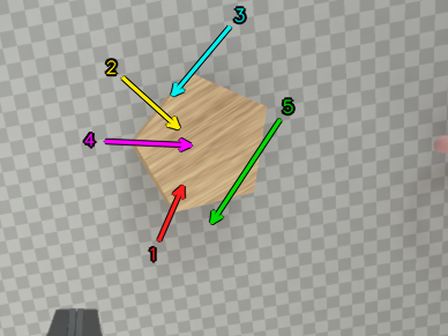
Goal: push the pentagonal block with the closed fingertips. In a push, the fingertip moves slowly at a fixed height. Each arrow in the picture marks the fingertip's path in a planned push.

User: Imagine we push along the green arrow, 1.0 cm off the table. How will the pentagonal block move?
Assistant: It slides, and turns clockwise by about 20° (seen from above).

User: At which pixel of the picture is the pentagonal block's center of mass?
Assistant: (196, 146)

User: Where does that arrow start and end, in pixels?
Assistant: From (279, 120) to (212, 222)
